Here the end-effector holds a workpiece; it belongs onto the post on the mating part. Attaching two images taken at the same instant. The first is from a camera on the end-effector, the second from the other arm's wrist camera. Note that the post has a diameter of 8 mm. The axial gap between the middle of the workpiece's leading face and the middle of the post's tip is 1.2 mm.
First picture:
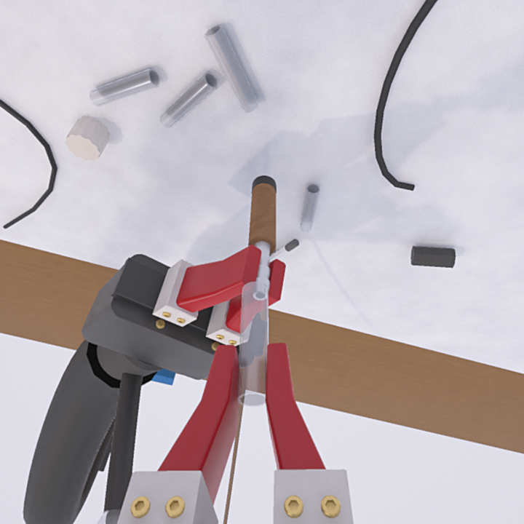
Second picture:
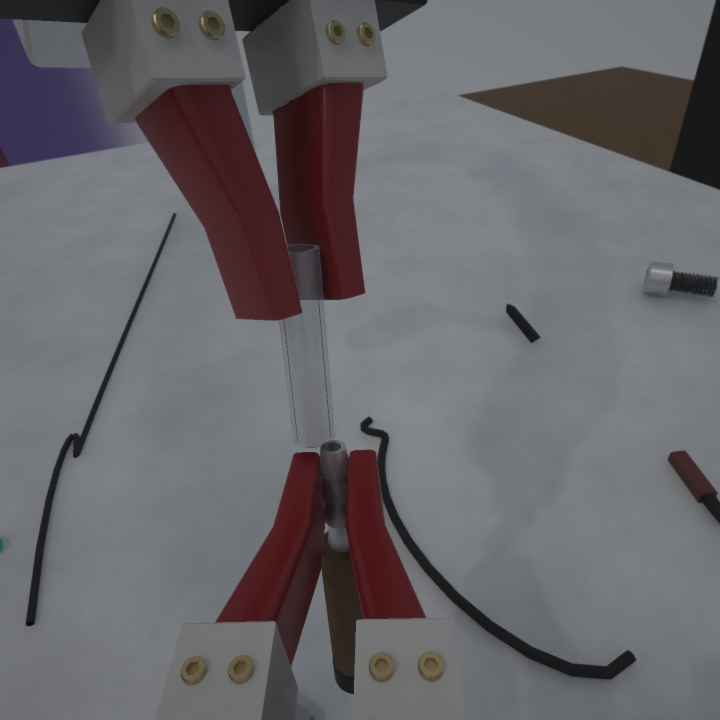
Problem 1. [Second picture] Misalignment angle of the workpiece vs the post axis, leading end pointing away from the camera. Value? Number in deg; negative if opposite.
-1

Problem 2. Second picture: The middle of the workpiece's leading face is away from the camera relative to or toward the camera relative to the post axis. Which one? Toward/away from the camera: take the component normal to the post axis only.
away

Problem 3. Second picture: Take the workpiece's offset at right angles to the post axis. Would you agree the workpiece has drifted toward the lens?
No

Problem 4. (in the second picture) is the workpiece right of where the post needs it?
no

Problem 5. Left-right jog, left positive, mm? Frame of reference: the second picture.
-4.3 mm

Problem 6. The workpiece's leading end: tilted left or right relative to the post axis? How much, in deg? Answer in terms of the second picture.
1° left
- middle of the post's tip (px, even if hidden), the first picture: [260, 295]
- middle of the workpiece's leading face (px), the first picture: [255, 289]
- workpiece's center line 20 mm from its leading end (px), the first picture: [254, 330]
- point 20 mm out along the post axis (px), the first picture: [259, 336]
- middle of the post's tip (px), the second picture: [333, 446]
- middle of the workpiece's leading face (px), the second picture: [314, 437]
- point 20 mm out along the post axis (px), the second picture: [324, 372]
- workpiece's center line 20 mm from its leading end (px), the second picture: [306, 363]
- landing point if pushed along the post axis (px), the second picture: [314, 441]
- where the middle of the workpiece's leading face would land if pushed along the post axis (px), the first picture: [255, 287]

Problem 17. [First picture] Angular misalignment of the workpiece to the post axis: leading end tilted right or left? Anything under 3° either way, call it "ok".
ok
